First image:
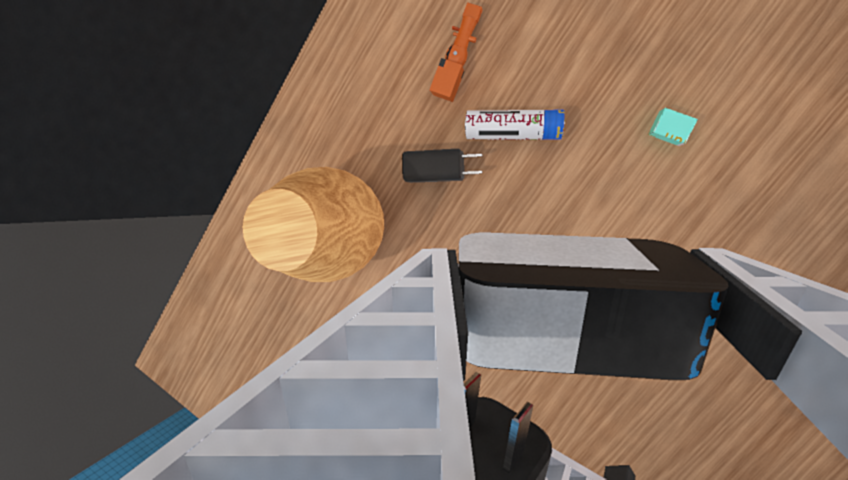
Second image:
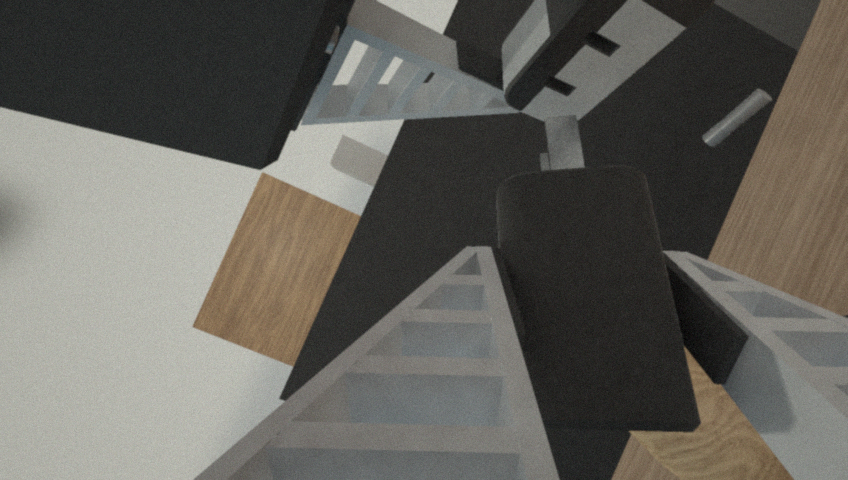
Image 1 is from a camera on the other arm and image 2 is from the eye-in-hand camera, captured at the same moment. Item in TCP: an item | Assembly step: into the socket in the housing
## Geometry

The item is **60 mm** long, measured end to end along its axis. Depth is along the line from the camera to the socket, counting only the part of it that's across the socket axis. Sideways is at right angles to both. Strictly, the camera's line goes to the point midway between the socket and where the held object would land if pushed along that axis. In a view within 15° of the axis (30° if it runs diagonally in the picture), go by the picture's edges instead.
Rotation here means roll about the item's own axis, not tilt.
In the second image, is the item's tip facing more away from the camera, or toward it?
away

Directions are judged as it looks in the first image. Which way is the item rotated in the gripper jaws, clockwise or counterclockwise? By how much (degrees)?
clockwise, 10°

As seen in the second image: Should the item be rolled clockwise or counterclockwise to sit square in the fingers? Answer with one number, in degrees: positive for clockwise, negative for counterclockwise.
10

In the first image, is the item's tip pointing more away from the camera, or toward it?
toward

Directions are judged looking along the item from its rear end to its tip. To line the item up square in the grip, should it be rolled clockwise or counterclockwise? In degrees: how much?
clockwise, 10°
